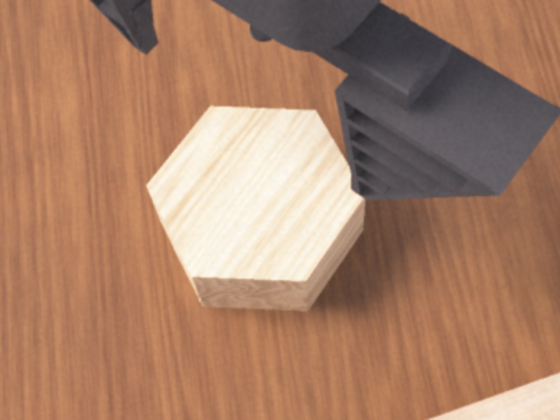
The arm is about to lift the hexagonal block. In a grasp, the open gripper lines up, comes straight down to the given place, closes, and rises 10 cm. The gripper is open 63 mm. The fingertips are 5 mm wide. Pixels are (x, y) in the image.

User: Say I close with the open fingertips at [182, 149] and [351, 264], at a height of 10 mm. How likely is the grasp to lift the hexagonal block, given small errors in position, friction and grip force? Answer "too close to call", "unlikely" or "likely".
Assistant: likely
